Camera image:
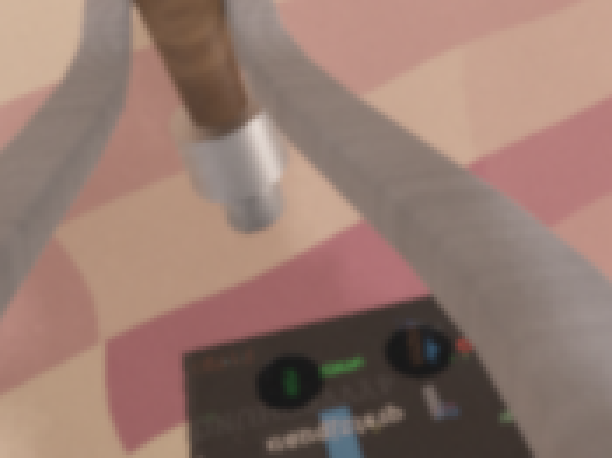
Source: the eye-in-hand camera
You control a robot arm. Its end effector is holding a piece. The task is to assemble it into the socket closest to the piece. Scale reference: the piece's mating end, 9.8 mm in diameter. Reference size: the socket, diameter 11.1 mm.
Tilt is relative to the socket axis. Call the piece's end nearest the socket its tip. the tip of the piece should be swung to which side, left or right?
left

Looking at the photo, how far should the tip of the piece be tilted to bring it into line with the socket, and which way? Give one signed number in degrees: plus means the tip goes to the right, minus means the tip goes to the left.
-9°

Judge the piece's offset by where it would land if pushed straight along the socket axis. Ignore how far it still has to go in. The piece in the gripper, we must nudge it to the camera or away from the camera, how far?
To the camera, 2 mm.

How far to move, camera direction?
2 mm toward the camera.

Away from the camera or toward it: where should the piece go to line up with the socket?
Toward it
